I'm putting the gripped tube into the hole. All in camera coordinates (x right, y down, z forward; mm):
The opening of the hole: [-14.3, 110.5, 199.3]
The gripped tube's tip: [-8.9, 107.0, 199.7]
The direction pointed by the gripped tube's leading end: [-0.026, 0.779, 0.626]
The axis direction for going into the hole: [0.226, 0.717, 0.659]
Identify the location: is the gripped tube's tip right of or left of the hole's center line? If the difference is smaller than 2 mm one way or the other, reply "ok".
right
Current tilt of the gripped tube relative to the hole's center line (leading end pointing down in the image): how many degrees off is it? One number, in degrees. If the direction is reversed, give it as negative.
4
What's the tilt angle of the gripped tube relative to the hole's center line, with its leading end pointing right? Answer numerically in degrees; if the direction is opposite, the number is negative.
-15
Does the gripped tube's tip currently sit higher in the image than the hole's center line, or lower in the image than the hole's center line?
higher
